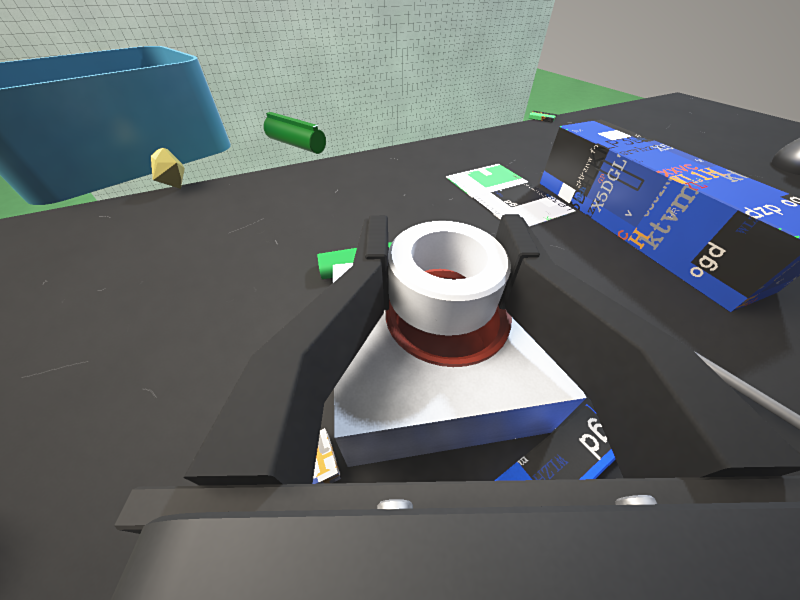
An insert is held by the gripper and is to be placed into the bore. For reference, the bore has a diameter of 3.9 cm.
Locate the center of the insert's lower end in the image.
(442, 291)
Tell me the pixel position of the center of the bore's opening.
(447, 309)
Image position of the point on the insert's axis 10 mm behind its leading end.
(446, 270)
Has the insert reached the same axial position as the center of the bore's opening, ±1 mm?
no
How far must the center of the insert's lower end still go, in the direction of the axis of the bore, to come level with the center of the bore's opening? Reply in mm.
7.8 mm
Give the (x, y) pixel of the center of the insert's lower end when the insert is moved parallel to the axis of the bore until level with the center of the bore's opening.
(440, 305)
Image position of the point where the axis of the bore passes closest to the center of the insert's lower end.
(450, 294)
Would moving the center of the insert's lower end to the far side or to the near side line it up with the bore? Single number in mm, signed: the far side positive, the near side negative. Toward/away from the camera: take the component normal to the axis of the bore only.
-1.2
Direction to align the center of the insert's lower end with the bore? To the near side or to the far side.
near side
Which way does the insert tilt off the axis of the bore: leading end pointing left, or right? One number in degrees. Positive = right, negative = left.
-1
